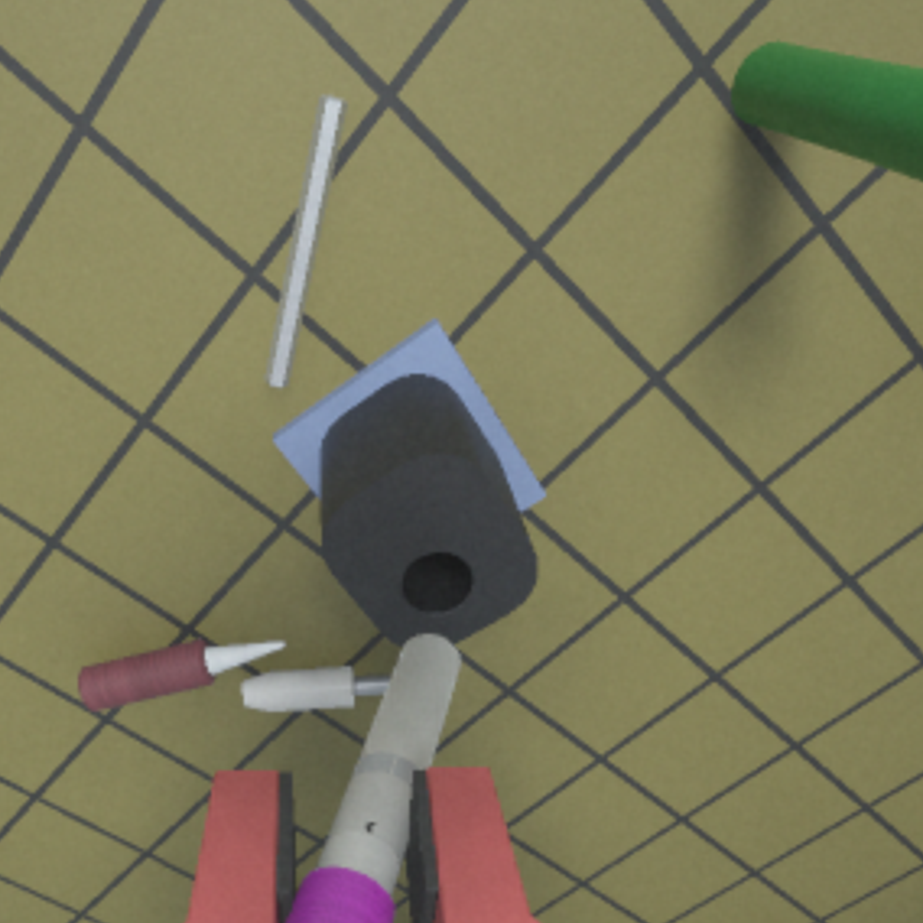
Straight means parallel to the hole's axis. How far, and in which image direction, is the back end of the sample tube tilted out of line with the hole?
16.3° to the left
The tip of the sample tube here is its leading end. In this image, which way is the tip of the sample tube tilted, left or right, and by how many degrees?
Right, 16.3 degrees
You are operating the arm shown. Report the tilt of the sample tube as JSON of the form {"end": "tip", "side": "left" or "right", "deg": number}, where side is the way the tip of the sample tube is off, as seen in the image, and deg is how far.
{"end": "tip", "side": "right", "deg": 16.3}
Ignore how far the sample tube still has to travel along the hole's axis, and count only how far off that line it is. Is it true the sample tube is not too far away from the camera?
No
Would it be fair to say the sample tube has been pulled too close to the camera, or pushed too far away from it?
pushed
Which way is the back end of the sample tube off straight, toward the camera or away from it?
Toward the camera, by 5.1°.
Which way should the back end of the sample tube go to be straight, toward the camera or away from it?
Away from the camera, by 5.1°.
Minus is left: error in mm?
-4 mm
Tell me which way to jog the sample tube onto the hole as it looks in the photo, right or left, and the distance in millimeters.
Right, 4 millimeters
